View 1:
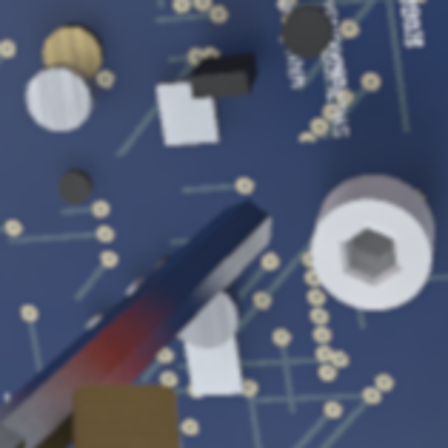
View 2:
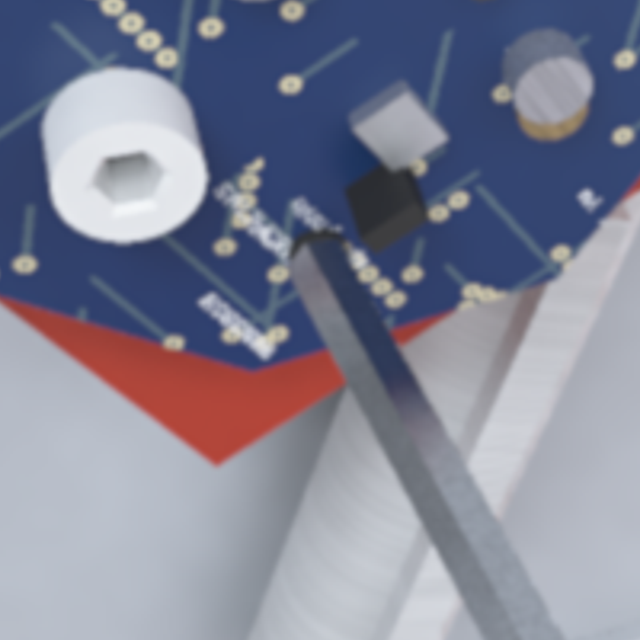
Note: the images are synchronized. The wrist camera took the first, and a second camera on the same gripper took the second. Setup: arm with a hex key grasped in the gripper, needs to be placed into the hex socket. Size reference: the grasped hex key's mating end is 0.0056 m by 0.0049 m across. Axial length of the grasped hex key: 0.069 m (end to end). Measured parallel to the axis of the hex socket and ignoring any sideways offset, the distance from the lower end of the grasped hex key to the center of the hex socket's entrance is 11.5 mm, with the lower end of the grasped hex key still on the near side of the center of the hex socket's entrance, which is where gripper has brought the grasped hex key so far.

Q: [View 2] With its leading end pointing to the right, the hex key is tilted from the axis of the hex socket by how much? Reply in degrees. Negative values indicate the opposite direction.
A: -9

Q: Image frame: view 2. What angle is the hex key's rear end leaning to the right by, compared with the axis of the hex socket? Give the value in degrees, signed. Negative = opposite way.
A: 9

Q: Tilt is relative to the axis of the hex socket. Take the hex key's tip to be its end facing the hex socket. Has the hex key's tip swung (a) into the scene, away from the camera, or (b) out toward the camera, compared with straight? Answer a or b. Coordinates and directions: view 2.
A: b

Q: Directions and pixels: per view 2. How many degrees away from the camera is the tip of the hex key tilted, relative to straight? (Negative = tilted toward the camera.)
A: -3°

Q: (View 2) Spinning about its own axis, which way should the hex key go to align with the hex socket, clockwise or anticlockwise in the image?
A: It should go anticlockwise.

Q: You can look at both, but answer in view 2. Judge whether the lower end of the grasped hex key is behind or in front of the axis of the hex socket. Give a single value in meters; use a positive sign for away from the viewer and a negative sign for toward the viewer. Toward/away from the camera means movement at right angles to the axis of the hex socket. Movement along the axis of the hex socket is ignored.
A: 0.003

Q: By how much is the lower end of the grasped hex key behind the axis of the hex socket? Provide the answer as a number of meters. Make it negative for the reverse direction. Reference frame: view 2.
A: 0.003

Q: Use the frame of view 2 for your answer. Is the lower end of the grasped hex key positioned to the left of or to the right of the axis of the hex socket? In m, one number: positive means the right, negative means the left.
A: 0.013

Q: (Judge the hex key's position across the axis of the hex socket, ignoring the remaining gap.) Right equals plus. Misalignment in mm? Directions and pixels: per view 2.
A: 13 mm

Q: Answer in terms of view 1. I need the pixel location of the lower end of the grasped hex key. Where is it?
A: (247, 224)

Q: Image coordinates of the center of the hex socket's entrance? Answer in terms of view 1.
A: (370, 255)

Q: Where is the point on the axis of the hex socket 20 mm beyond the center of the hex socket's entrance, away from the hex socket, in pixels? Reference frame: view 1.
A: (354, 334)

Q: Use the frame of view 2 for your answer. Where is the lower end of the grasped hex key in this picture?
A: (316, 260)

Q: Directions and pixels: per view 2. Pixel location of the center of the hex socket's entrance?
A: (129, 183)

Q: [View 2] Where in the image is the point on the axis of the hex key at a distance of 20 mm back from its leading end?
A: (407, 425)

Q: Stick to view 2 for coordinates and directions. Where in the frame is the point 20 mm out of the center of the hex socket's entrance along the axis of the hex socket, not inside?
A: (160, 341)

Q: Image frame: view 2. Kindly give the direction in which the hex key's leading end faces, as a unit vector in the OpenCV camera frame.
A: [-0.47, -0.64, 0.61]

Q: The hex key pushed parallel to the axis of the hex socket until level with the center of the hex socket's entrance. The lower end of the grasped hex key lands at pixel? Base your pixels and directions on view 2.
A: (292, 176)

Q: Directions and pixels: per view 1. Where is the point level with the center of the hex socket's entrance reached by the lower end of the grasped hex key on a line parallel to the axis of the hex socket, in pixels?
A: (262, 185)

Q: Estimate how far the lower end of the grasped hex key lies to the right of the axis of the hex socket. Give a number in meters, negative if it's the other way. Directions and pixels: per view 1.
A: -0.013

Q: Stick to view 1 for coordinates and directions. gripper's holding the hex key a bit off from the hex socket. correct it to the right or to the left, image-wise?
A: to the right

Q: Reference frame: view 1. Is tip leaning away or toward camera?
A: away

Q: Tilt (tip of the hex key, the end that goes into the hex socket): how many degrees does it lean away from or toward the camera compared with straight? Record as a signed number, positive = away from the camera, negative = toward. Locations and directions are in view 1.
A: 4°
